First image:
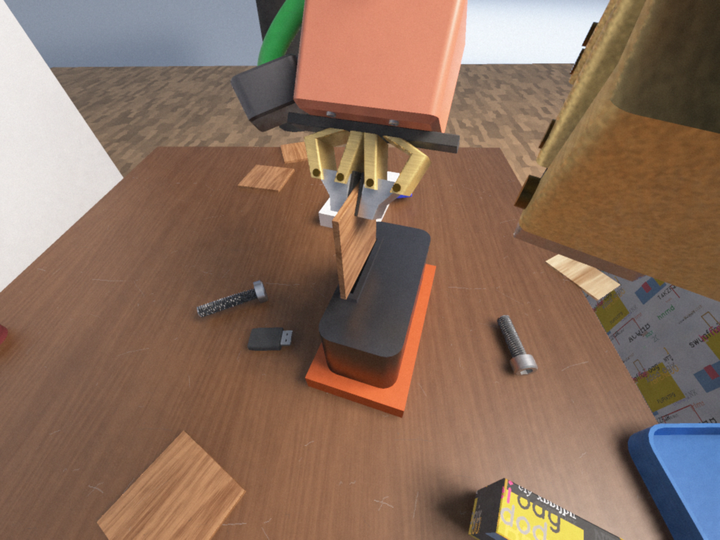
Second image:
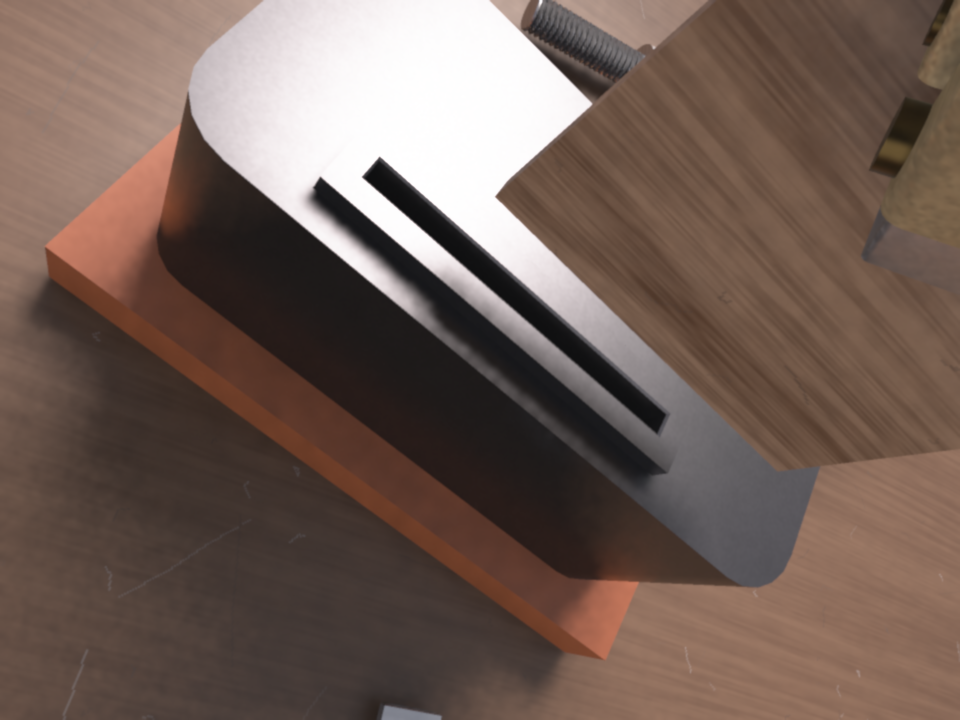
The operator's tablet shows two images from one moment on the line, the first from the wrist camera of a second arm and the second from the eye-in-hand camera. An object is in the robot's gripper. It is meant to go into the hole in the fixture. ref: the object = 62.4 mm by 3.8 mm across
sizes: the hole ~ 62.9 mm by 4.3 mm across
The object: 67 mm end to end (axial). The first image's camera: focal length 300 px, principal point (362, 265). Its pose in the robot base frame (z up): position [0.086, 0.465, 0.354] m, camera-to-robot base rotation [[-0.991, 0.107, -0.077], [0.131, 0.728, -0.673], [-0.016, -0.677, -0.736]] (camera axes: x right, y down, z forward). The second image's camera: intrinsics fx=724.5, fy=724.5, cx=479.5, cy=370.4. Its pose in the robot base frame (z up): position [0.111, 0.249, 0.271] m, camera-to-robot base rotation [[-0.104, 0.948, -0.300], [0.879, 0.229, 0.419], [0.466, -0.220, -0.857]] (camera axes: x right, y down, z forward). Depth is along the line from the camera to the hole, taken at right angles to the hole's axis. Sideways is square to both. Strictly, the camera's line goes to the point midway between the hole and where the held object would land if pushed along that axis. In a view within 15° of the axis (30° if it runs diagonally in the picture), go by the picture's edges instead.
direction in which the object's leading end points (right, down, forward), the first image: [0.02, 0.68, 0.74]
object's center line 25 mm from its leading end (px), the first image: (358, 242)

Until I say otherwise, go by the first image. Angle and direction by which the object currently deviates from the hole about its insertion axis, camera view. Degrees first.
2° clockwise

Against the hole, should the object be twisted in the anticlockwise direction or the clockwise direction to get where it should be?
anticlockwise
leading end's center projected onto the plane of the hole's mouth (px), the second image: (601, 353)
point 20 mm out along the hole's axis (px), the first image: (363, 244)
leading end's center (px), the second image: (649, 334)
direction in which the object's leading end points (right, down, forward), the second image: [-0.47, 0.22, 0.86]
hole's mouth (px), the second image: (527, 304)
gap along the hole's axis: 12 mm
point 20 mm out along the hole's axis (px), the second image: (605, 260)
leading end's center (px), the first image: (359, 266)
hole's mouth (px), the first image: (363, 262)
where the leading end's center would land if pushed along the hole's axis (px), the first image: (360, 277)

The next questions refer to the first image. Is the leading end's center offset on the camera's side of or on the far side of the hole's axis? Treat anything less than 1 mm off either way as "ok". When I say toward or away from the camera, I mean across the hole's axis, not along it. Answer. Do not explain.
camera's side

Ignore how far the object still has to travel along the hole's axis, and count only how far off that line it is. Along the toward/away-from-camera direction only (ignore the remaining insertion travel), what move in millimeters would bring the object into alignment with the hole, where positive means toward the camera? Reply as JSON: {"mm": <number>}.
{"mm": -15}
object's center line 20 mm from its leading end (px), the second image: (754, 293)
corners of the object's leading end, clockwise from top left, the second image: (506, 180), (783, 452), (776, 471), (493, 197)

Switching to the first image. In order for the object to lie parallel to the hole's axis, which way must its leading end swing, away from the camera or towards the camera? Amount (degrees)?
0°
